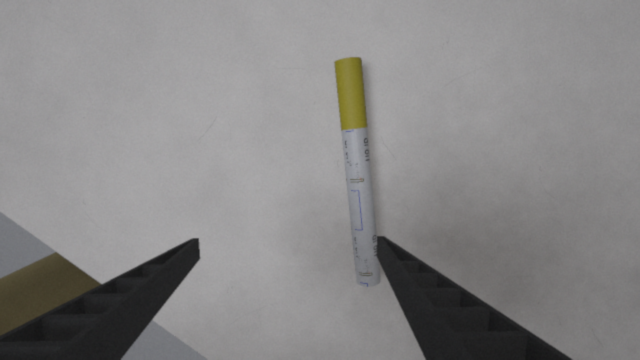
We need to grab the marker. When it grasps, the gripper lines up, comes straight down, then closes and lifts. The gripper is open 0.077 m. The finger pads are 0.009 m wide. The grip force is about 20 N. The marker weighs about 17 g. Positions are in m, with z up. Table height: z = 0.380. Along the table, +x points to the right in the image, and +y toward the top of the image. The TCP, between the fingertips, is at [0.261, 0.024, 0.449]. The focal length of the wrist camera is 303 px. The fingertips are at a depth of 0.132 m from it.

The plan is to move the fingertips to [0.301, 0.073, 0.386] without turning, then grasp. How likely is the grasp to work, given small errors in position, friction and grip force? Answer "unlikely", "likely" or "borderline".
likely

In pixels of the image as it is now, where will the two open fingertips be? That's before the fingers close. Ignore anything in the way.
[297, 131] and [420, 131]

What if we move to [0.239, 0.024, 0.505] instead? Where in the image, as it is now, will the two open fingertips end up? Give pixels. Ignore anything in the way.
[27, 334] and [335, 328]

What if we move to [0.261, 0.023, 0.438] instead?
[208, 239] and [371, 237]

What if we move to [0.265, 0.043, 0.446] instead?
[208, 203] and [385, 201]

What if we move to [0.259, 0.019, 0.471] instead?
[171, 283] and [381, 280]

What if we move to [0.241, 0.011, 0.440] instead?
[165, 266] and [329, 264]
